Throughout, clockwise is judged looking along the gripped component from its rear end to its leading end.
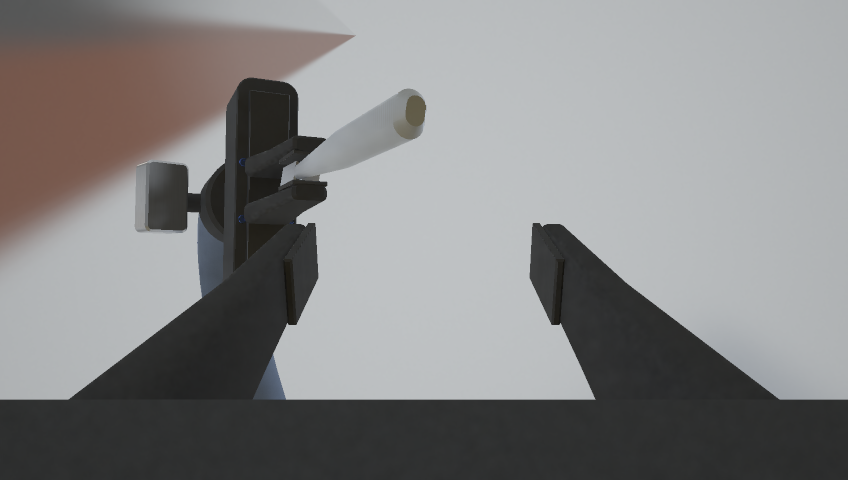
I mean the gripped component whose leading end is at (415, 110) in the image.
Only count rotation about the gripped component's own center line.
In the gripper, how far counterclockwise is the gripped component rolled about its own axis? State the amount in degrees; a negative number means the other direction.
9
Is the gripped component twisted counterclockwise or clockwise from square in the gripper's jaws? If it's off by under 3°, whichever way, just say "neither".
Counterclockwise
